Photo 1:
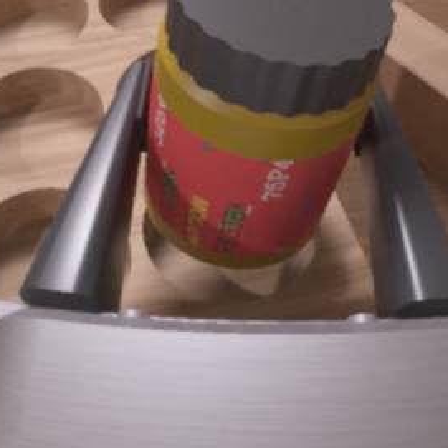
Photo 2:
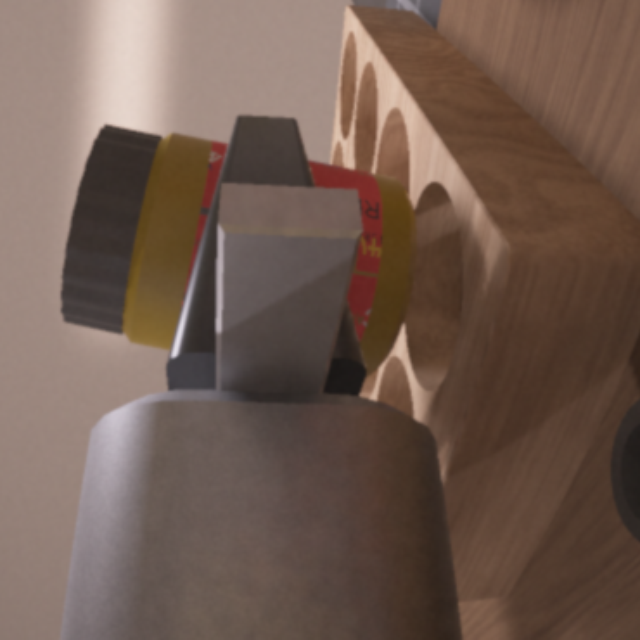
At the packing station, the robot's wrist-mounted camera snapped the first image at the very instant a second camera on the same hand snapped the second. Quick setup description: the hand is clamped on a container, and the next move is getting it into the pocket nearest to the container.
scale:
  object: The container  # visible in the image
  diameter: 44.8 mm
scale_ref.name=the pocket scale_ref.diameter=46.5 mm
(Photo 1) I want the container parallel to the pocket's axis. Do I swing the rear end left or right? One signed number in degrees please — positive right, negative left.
-9
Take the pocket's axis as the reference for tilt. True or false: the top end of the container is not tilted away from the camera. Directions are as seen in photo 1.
False
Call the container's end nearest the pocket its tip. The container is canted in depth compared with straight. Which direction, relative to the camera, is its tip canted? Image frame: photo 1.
Toward the camera
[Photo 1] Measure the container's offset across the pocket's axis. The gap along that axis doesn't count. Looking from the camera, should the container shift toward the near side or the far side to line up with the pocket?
Near side
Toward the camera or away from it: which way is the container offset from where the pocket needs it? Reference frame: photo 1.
Away
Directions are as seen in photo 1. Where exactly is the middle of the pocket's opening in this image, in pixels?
x=230, y=223
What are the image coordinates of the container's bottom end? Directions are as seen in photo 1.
x=232, y=196
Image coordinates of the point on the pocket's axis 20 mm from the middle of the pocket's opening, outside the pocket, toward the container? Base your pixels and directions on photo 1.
x=229, y=178
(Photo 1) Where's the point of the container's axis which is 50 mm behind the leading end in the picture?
x=271, y=45
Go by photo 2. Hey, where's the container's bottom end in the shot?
x=381, y=279
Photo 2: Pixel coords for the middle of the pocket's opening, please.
x=428, y=286
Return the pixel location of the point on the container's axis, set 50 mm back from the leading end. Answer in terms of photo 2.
x=151, y=237
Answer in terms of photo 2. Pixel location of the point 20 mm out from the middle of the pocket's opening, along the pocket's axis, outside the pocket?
x=339, y=284
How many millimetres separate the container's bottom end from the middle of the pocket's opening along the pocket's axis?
11 mm
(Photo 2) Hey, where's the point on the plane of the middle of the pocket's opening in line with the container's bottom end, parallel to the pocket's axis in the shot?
x=428, y=280
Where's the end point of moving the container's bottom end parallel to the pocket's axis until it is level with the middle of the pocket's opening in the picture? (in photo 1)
x=233, y=219
